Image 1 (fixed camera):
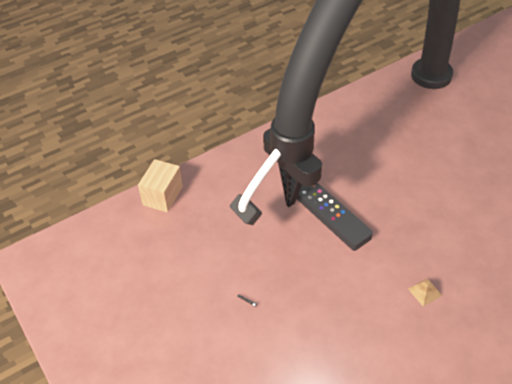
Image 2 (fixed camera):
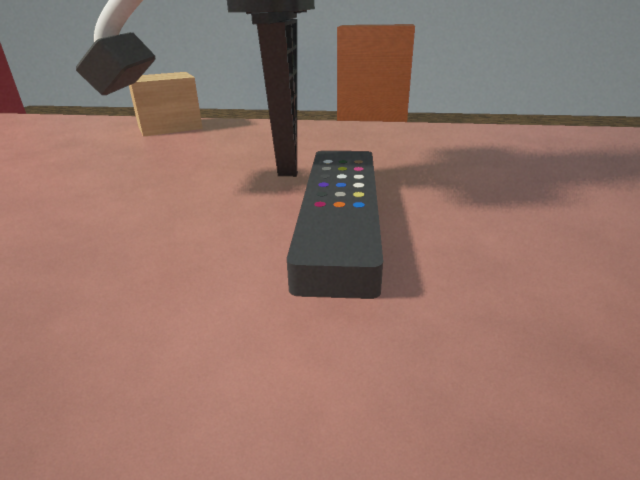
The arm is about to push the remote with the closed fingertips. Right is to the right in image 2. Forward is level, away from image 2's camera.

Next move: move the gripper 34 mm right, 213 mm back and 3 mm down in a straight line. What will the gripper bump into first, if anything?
The remote
